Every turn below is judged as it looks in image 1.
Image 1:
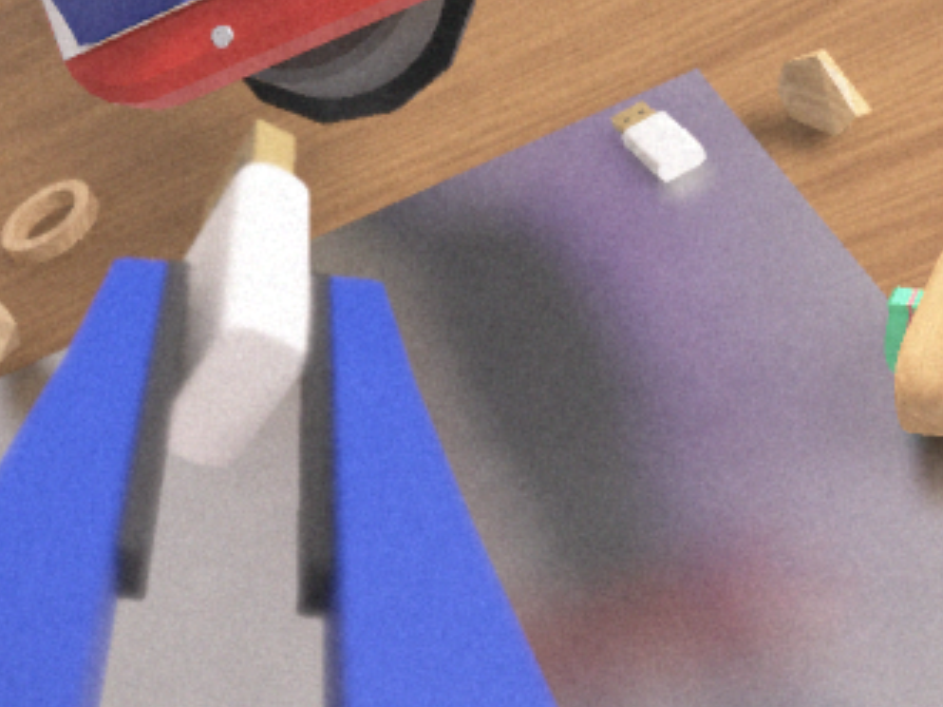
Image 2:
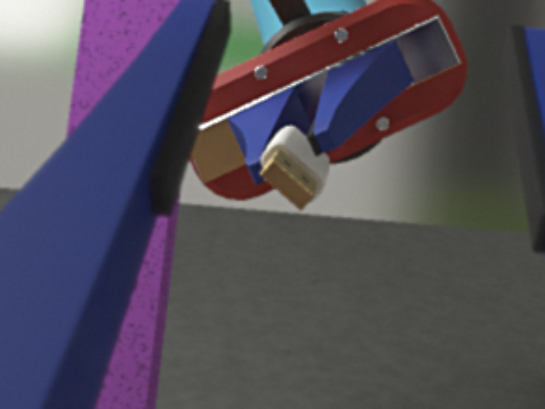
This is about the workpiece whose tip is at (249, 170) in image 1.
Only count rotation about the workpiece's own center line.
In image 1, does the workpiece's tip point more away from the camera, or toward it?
Away
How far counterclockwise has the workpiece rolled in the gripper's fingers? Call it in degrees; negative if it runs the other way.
-24
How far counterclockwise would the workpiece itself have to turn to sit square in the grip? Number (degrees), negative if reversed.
24
